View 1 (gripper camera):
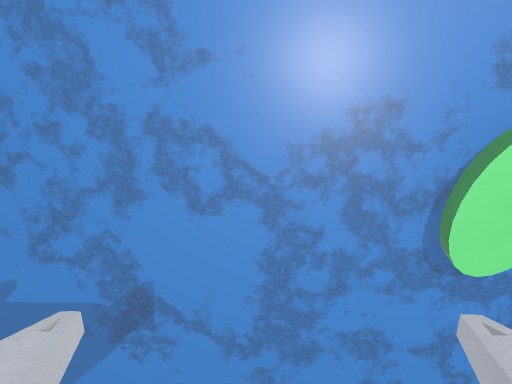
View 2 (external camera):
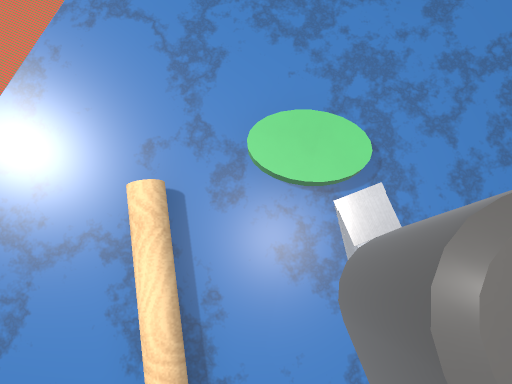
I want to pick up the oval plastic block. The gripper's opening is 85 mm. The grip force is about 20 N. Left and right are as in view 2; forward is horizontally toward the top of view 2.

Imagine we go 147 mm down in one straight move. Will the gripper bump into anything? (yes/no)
no
